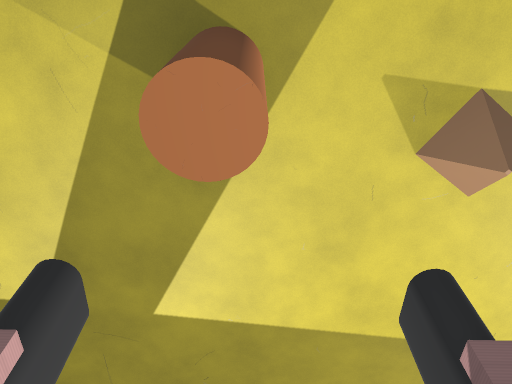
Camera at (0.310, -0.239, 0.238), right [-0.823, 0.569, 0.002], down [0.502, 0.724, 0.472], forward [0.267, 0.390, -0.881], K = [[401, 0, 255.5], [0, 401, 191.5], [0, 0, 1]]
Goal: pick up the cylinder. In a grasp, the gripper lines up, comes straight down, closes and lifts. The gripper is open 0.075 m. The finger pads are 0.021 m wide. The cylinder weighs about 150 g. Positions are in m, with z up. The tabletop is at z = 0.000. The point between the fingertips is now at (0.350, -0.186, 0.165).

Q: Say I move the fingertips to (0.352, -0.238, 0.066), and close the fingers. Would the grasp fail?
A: Yes

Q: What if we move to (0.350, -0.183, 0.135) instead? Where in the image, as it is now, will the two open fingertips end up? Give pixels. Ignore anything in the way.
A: (130, 228) and (373, 234)

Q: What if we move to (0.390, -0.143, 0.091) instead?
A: (152, 274) and (311, 278)

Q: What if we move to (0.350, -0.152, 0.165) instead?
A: (179, 368) and (454, 374)

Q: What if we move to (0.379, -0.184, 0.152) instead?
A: (37, 307) and (298, 313)

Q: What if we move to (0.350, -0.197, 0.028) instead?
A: (167, 97) and (308, 102)
